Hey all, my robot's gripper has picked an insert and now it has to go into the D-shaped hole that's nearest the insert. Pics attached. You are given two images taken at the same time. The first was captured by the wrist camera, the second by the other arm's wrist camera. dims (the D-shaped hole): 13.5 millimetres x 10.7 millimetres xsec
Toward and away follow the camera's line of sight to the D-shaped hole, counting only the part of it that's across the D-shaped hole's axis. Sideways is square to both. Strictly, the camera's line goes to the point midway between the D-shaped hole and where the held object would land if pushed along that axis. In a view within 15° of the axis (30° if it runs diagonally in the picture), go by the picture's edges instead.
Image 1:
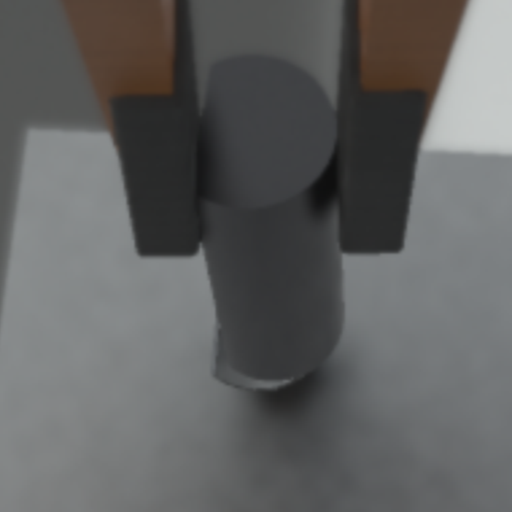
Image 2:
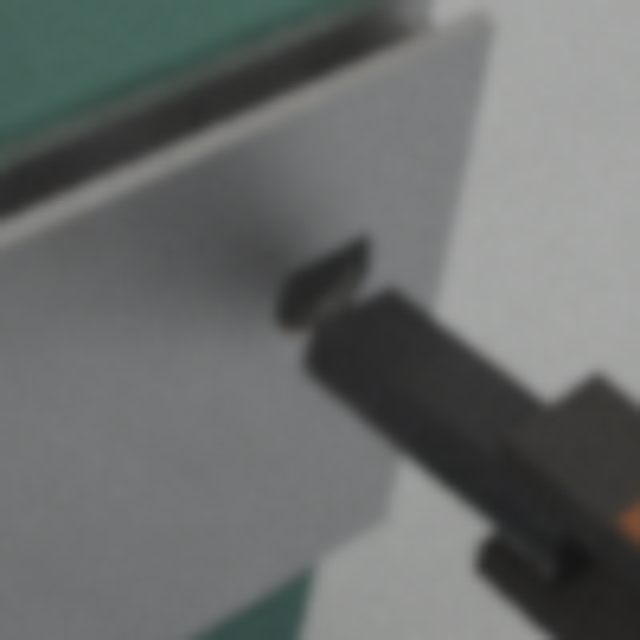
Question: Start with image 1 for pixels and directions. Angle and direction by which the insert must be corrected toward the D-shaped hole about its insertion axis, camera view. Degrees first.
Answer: 3° counterclockwise

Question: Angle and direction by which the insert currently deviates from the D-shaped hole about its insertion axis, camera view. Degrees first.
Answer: 3° clockwise

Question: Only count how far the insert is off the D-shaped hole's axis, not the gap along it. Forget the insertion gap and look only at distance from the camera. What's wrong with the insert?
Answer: Too close to the camera.

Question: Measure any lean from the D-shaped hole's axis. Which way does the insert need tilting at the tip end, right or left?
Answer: Left

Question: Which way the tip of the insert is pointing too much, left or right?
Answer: It points too much to the right.

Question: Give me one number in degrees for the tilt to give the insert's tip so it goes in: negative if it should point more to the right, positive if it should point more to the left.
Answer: +2°

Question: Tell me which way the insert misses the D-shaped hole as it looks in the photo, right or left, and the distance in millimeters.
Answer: Right, 1.6 millimeters

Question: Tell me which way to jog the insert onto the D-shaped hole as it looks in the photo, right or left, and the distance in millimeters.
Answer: Left, 1.6 millimeters

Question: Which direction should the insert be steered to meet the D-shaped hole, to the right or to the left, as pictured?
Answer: It should be steered to the left.
